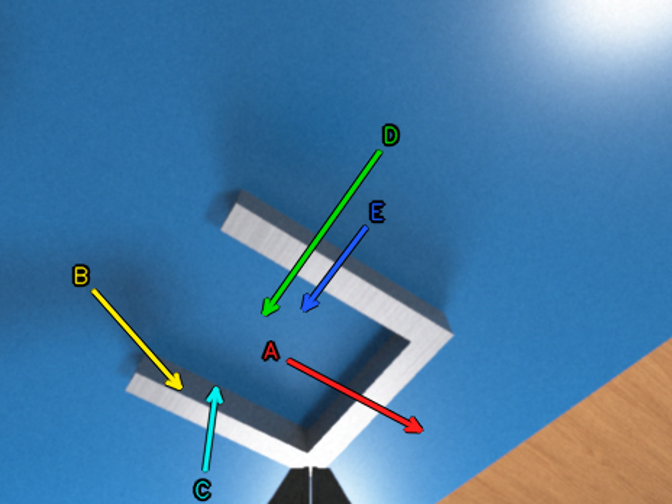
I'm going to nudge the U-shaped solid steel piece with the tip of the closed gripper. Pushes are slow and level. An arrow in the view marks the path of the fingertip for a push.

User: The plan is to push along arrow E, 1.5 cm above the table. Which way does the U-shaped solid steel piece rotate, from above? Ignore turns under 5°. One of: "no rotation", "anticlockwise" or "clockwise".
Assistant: anticlockwise
